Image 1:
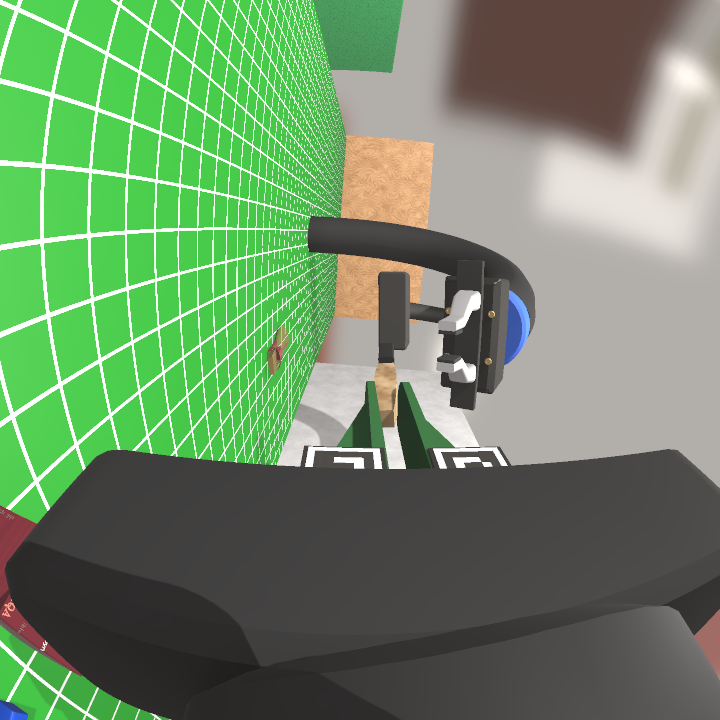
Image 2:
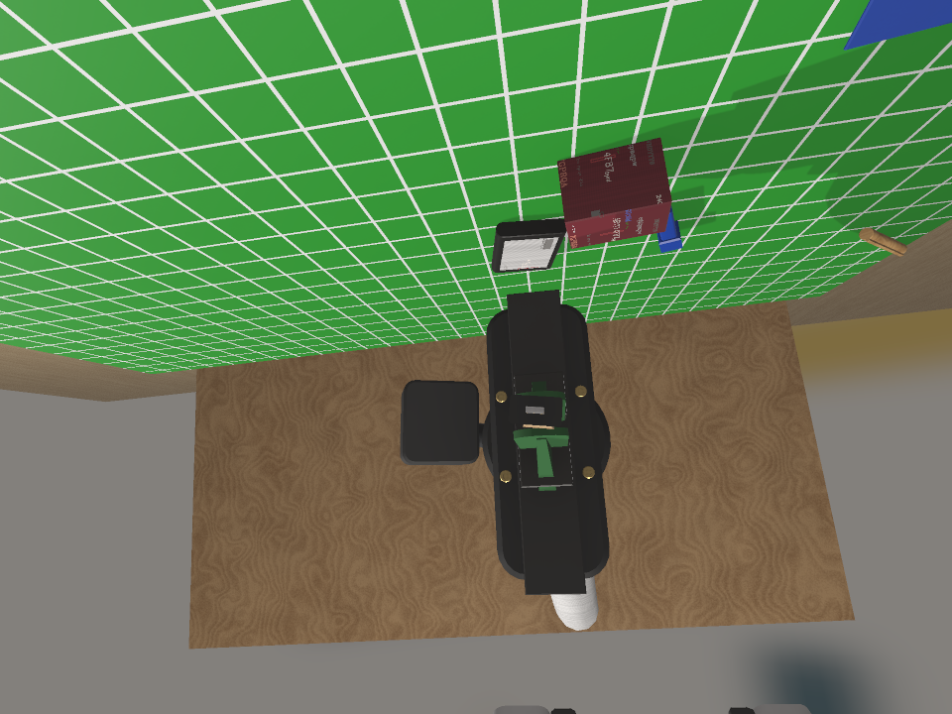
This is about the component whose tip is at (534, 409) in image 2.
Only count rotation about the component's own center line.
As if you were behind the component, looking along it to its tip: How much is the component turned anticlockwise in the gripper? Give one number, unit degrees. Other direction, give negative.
7

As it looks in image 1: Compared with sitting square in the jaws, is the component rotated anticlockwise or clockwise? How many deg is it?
anticlockwise, 7°

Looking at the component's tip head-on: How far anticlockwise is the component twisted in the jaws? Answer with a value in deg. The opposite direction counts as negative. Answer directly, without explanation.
-7

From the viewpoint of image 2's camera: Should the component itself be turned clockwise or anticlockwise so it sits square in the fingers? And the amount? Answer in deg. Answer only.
anticlockwise, 7°
